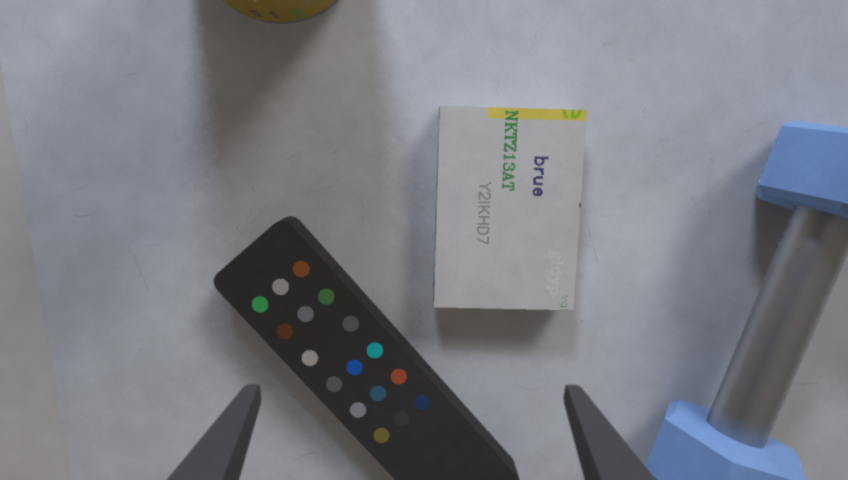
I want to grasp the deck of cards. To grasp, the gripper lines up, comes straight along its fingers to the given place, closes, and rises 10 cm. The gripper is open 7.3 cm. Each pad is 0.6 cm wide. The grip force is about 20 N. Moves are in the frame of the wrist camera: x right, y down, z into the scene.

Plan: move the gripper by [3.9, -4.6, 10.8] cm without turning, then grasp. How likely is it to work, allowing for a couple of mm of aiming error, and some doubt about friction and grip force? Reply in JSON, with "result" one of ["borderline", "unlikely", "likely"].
{"result": "borderline"}

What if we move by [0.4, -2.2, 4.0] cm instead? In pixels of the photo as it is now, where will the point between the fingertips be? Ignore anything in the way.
[429, 287]

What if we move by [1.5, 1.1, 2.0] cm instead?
[469, 412]

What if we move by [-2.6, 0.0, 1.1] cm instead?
[315, 379]

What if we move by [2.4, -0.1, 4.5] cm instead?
[492, 350]
